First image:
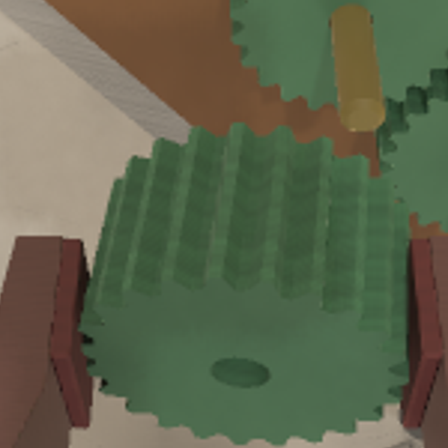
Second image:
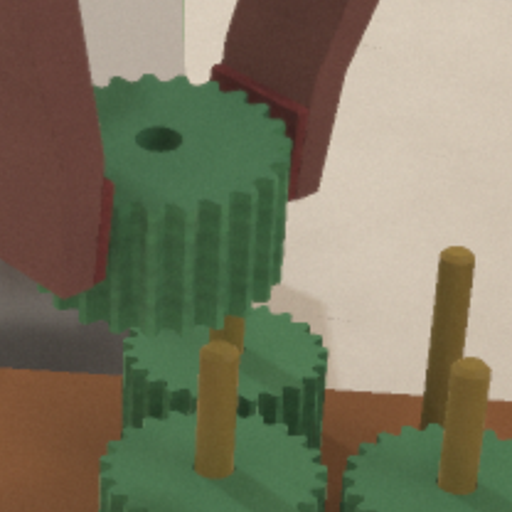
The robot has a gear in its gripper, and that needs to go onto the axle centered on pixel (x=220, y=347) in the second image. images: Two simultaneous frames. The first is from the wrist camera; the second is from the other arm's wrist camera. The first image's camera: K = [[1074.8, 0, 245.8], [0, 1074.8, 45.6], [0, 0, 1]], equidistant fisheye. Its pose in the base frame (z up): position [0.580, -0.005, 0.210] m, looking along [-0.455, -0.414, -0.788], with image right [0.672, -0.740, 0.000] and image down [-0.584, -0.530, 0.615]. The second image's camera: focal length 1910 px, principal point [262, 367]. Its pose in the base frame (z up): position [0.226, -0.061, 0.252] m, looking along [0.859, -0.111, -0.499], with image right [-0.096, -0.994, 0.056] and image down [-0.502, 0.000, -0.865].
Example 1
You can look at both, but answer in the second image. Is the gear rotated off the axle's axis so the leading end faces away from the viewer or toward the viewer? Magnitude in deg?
7.9° away
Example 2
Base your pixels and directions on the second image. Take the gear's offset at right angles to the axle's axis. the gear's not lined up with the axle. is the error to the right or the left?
to the left
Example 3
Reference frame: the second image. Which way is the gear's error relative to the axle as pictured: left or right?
Left
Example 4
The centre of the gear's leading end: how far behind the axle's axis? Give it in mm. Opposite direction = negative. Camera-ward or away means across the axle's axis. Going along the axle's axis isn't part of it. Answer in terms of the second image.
-11.4
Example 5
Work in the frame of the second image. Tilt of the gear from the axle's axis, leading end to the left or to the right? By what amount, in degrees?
0.5° right
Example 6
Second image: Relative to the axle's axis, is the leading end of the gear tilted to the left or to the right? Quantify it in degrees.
0.5° right
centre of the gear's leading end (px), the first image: [258, 225]
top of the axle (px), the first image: [363, 120]
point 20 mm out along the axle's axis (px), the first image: [374, 217]
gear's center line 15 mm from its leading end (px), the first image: [247, 318]
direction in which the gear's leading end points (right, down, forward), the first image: [0.11, -0.68, 0.73]
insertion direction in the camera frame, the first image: [0.00, -0.62, 0.79]
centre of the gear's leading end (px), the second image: [156, 261]
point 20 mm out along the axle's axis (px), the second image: [225, 243]
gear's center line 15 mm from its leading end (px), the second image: [158, 183]
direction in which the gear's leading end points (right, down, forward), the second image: [-0.05, 0.79, 0.61]
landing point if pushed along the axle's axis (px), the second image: [153, 377]
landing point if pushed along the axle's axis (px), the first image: [257, 118]
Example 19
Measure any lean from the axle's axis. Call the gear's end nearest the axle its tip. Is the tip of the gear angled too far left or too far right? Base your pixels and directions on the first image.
Too far right
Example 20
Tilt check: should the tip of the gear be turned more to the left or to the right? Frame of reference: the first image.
left
